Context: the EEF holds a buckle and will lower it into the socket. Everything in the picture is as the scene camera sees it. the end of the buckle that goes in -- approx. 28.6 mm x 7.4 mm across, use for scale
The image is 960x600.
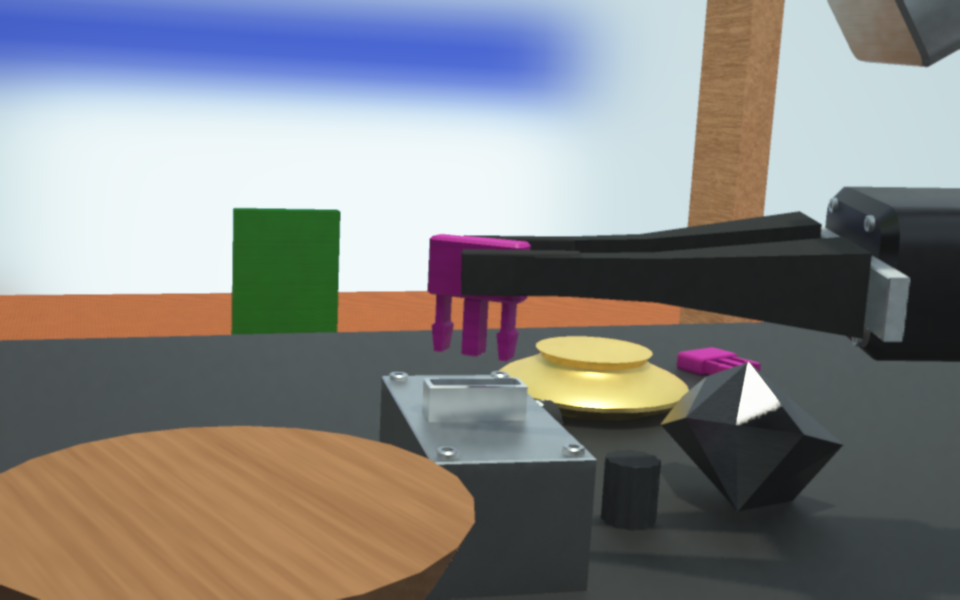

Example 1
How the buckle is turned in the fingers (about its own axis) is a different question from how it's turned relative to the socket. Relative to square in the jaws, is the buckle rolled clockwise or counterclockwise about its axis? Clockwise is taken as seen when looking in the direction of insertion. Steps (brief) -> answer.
Across its bottom, its midline runs from [437, 348] to [510, 359]
Square in the fingers, that would run from [434, 352] to [512, 355]
So it's rolled about 22° clockwise
So: clockwise
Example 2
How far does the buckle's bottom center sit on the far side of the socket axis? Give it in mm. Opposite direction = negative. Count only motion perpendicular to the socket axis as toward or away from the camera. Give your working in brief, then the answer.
Bottom at [473, 354], socket at [475, 381]
Gap along the axis ≈ 10.0 mm
Pushed straight in, it lands at [472, 383]
Its miss has a component of 2.2 px towards the camera
Scale that way ≈ 0.76 px/mm
Offset = 2.2 / 0.76 = 2.9 mm
So: -2.9
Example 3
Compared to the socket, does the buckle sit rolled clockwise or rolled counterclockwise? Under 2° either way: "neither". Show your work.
Across its bottom, its midline runs from [437, 348] to [510, 359]
Matched to the socket, that would run from [434, 354] to [511, 353]
So it's rolled about 36° clockwise
So: clockwise
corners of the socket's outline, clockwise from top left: [428, 378], [515, 378], [522, 384], [433, 385]
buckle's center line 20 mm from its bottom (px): [476, 293]
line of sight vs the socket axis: 76°
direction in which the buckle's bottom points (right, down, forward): [-0.05, 0.98, 0.18]
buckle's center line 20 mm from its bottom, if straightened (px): [476, 293]
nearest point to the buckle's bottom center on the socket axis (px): [477, 352]
